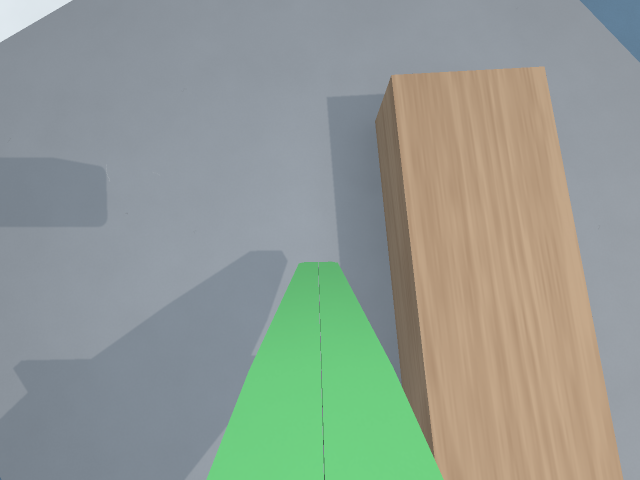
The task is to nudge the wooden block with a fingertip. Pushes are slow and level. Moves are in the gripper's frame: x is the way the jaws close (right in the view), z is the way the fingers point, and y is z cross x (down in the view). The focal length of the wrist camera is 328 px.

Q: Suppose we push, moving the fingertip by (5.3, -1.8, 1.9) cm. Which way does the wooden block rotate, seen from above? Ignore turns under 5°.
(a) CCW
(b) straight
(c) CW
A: c
